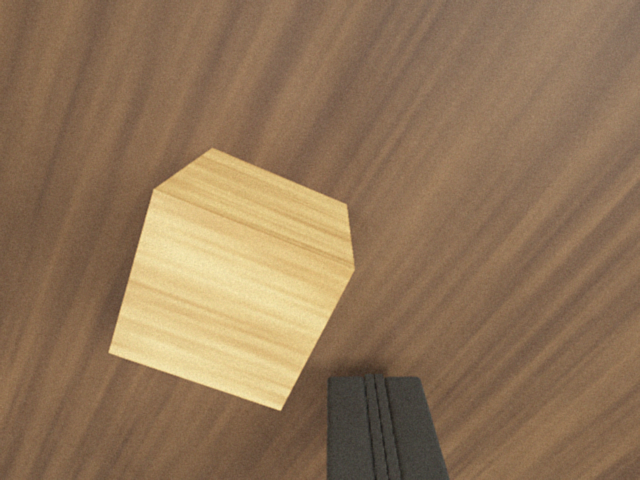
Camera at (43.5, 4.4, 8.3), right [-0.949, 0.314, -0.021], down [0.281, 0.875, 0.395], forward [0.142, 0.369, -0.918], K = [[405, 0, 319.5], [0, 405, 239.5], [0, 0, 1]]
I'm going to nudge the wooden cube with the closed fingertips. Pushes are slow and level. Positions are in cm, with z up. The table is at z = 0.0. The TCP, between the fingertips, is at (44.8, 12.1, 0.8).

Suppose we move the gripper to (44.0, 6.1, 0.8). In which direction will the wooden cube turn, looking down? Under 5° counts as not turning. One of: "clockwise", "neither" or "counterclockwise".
counterclockwise
